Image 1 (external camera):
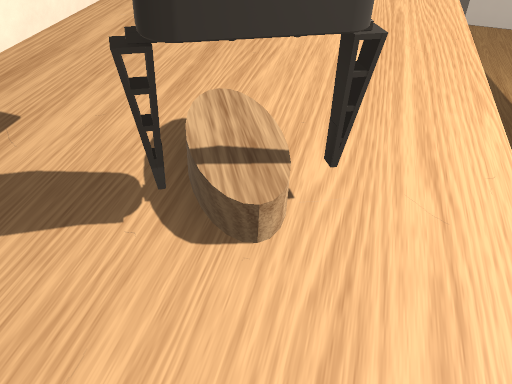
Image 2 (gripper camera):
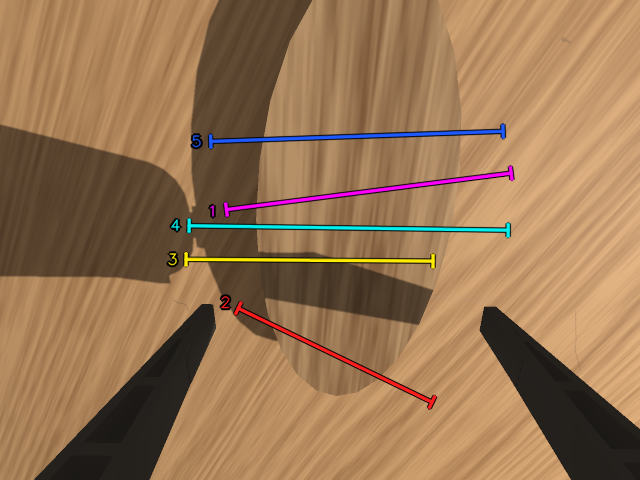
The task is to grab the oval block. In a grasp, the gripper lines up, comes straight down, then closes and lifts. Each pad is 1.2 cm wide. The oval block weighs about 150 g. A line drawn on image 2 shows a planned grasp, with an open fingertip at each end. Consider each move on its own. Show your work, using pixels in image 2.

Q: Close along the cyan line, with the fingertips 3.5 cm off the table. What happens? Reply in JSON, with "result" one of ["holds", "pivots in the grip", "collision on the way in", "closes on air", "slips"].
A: Open fingertips: [189, 225] and [508, 230]
Way in: clear.
Between the pads: nothing. They close 0.5 cm short of it.
Answer: {"result": "closes on air"}

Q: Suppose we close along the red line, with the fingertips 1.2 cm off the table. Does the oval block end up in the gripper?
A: Open fingertips: [238, 308] and [432, 402]
Way in: clear.
The fingers overlap it by 1.9 cm from their tips.
They meet a corner or a slope.
That's too steep for friction to hold.
Answer: No.
